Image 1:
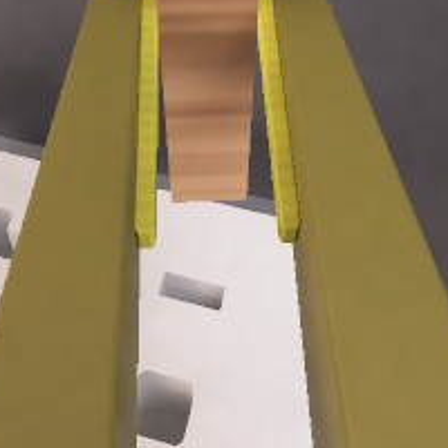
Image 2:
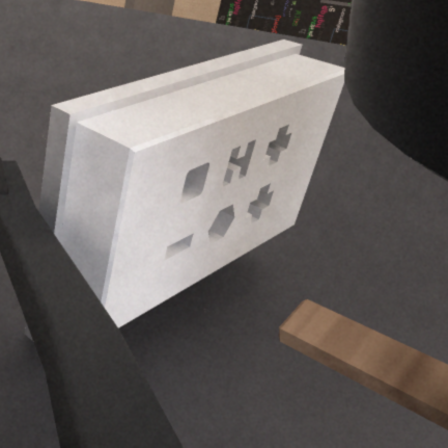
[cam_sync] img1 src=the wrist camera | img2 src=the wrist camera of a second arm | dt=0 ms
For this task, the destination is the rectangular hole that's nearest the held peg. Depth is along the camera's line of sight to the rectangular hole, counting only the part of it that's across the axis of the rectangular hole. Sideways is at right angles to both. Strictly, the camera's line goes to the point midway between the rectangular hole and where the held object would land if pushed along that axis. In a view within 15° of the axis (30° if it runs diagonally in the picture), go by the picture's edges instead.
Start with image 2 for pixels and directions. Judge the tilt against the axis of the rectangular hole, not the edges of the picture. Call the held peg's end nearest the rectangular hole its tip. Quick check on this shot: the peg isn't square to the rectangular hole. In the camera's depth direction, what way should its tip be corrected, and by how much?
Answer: Toward the camera, 1.8°
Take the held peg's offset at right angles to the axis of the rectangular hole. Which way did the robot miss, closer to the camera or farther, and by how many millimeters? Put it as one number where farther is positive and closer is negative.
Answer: -1.2 mm
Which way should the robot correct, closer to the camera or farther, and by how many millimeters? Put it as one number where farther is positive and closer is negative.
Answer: +1.2 mm
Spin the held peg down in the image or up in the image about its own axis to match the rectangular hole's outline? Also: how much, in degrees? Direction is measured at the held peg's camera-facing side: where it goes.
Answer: Up, 16.0°
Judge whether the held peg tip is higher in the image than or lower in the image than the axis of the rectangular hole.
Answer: Lower
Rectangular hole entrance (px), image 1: [192, 290]
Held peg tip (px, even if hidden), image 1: [208, 190]
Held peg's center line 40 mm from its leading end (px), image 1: [207, 47]
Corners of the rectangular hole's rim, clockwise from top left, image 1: [165, 271], [226, 286], [220, 311], [157, 295]
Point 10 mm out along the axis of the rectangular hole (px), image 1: [193, 266]
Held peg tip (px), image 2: [290, 318]
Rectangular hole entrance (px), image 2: [178, 246]
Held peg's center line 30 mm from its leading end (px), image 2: [421, 383]
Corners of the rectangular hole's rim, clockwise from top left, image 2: [167, 246], [193, 233], [189, 246], [163, 260]
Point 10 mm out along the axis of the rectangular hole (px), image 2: [207, 263]
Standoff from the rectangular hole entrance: 36.3 mm
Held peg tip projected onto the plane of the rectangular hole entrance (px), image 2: [174, 249]
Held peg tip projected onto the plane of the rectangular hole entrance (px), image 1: [201, 291]
